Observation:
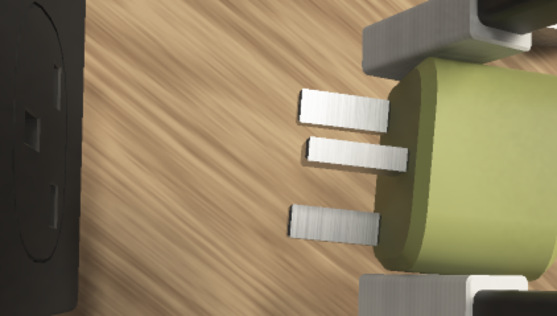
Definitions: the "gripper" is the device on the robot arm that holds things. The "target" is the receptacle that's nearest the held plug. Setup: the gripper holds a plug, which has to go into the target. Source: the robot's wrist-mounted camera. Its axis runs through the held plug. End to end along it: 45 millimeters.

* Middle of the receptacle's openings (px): (43, 137)
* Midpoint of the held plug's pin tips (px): (298, 157)
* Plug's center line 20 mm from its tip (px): (405, 169)
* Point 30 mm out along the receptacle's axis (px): (220, 146)
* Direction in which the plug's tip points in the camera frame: [-0.97, -0.09, -0.21]
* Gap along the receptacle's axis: 44 mm
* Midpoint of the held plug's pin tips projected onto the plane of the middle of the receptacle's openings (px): (43, 144)
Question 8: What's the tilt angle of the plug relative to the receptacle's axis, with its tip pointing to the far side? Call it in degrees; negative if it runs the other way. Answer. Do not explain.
-2.1
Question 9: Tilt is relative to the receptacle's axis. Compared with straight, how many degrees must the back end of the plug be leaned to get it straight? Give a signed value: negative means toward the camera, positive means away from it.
-2.1°
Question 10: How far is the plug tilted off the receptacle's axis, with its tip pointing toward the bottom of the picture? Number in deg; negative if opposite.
-3.8
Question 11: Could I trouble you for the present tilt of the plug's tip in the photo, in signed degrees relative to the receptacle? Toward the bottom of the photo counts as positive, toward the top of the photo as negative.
-3.8°
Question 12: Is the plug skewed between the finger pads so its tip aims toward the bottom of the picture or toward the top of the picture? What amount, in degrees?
Up, 4.2 degrees
